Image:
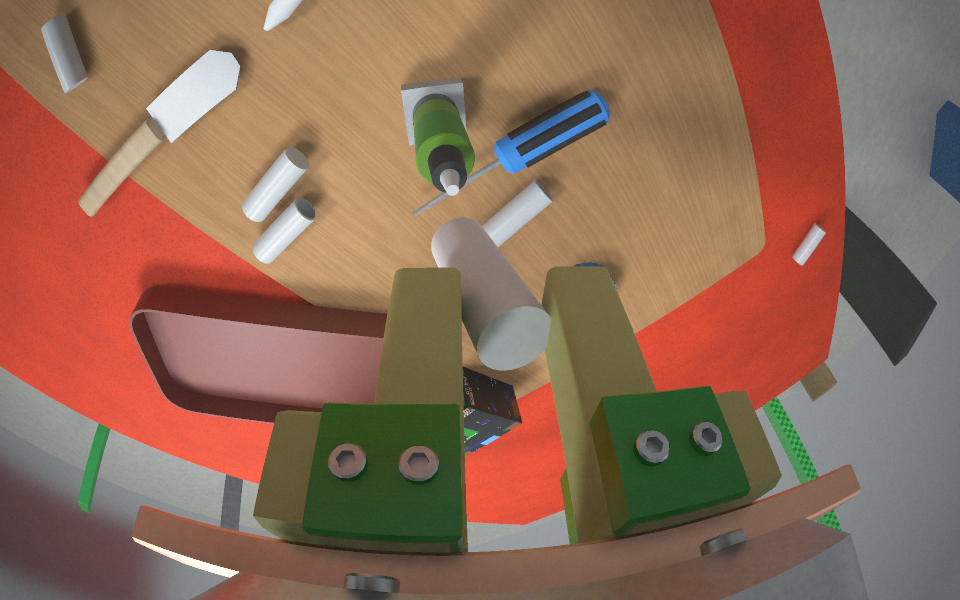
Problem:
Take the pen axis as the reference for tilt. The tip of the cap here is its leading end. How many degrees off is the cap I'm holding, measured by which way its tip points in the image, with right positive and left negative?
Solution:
-9.4°
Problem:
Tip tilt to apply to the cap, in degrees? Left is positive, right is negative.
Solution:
-9.4°
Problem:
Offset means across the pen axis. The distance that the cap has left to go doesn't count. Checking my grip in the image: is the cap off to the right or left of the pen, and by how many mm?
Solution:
Left, 1.5 mm
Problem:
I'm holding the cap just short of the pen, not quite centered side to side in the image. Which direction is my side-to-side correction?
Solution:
Rightward.
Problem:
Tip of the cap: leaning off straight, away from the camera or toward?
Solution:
Away
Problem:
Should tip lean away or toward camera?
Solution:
toward
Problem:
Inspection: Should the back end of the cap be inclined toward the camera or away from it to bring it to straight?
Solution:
The back end should be inclined 8.2° away from the camera.
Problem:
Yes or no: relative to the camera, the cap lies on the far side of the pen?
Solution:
Yes
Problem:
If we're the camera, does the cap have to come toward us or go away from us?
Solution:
toward us
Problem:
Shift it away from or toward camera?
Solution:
Toward
